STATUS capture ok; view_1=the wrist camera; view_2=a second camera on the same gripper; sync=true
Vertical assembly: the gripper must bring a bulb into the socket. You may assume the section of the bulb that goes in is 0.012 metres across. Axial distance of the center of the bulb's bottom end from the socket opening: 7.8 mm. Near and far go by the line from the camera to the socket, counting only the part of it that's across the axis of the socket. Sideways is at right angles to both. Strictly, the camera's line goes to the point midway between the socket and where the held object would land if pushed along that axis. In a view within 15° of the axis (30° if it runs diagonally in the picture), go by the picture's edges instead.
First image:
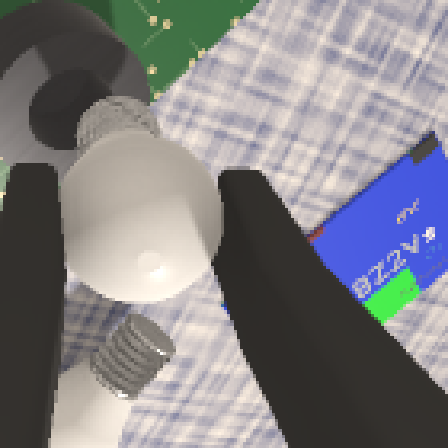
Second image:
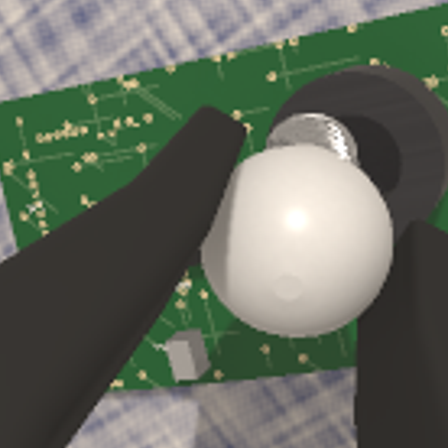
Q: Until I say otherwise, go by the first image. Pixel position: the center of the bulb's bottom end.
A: (117, 133)

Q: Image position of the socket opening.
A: (71, 110)

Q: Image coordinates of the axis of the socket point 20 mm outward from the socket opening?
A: (121, 179)

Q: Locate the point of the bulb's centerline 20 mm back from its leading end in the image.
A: (134, 199)

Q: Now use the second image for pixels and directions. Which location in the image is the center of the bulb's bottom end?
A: (312, 155)

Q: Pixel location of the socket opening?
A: (352, 163)

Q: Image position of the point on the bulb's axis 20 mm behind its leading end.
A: (299, 222)

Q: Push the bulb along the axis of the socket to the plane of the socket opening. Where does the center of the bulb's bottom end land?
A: (327, 146)

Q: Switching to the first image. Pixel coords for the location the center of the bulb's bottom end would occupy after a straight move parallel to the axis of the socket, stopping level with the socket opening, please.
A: (98, 108)

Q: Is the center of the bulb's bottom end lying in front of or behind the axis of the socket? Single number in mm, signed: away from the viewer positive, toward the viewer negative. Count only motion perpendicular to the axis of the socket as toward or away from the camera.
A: 2.5

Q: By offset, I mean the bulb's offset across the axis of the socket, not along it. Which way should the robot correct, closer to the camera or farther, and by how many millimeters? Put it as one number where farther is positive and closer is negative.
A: -2.5 mm

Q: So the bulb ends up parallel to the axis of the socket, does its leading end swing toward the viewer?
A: Yes

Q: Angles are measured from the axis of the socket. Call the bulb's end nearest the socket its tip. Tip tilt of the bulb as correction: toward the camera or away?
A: As correction, the tip should be tilted 12.8° toward the camera.

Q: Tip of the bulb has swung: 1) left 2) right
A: 2

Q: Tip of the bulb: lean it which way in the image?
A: Left

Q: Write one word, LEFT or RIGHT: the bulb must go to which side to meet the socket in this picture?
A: LEFT

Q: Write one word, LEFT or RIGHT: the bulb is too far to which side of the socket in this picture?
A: RIGHT
